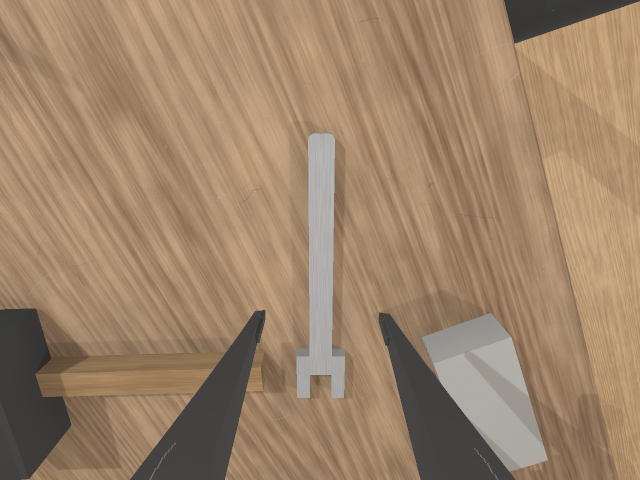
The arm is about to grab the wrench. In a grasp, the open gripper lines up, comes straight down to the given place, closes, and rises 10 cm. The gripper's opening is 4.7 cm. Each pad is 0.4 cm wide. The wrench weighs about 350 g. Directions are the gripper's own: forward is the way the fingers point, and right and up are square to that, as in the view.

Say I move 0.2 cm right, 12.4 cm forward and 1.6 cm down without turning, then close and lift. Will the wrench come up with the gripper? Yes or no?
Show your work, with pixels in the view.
Open fingertips: (291, 249) and (355, 250)
Their height above the table: 0.6 cm
Way in: clear.
The fingers overlap it by 0.4 cm from their tips.
Width at the pads: 1.7 cm
Once gripped, the pads press on it head-on.
Weight: about 350 g
Center of mass: (320, 290), 3.3 cm horizontally from the middle of where it's gripped
The pads can hold that.
Answer: Yes

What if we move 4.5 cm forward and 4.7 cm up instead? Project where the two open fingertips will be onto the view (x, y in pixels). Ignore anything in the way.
(275, 181) and (372, 183)

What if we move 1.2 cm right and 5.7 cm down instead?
(294, 423) and (395, 425)

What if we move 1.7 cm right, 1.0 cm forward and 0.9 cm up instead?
(306, 286) and (415, 288)

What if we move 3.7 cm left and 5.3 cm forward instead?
(211, 263) and (297, 265)

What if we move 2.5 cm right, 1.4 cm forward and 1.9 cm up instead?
(326, 261) and (434, 263)

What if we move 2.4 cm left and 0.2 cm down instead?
(207, 317) and (319, 319)

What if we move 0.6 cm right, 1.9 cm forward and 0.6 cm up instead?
(283, 281) and (385, 283)
